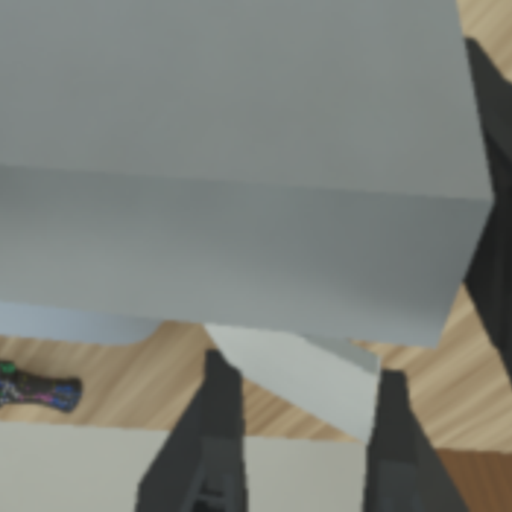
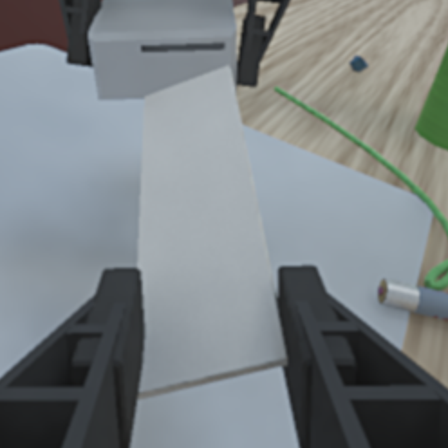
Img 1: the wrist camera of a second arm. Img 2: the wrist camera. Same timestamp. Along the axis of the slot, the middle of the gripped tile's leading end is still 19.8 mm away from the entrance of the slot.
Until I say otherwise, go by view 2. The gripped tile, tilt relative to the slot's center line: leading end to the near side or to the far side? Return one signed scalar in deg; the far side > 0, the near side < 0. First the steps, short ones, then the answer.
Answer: Leading end at (187, 83)
50 mm back along its center line: (196, 213)
If it were straight, that would be at (183, 196)
The difference has a component of 16.8 px to the far side
At about 3.55 px/mm, that's 16.8 / 3.55 = 4.7 mm
Its back end leans asin(4.7 / 50) = 5° that way, so its leading end points to the near side
So: -5
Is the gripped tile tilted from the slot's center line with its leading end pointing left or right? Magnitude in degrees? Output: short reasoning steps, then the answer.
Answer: Leading end at (187, 83)
50 mm back along its center line: (196, 213)
If it were straight, that would be at (183, 196)
The difference has a component of 13.8 px right
At about 4.68 px/mm, that's 13.8 / 4.68 = 2.9 mm
Its back end leans asin(2.9 / 50) = 3° that way, so its leading end points left
So: Left, 3°
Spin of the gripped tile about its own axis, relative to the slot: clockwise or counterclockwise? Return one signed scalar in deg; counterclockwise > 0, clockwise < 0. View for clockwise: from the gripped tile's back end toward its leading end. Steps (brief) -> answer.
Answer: Across its leading end, its midline runs from (146, 99) to (229, 68)
Matched to the slot, that would run from (141, 86) to (232, 81)
So it's rolled about 20° counterclockwise
So: 20
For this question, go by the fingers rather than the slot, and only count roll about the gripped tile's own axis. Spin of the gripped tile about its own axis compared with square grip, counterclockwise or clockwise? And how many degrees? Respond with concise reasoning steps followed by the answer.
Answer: Across its leading end, its midline runs from (146, 99) to (229, 68)
Square in the fingers, that would run from (141, 86) to (232, 81)
So it's rolled about 20° counterclockwise
So: Counterclockwise, 20°
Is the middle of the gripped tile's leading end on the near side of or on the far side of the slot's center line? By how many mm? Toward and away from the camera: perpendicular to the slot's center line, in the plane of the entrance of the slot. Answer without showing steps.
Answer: Far side, 2.5 mm
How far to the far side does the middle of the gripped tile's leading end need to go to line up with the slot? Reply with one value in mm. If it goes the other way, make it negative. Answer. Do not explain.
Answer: -2.5
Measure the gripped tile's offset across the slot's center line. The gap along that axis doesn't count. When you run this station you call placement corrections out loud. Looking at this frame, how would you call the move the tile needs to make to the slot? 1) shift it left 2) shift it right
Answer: 1
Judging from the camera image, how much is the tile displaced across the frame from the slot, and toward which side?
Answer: 1.8 mm toward the right
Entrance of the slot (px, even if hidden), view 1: (246, 277)
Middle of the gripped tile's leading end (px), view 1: (267, 310)
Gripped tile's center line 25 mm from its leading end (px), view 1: (281, 346)
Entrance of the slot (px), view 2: (182, 47)
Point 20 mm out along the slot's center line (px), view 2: (181, 76)
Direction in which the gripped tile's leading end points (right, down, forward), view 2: [-0.03, -0.60, 0.80]
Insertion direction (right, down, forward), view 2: [0.02, -0.52, 0.85]
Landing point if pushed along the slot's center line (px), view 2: (188, 54)
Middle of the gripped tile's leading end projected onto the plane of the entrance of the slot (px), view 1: (262, 251)
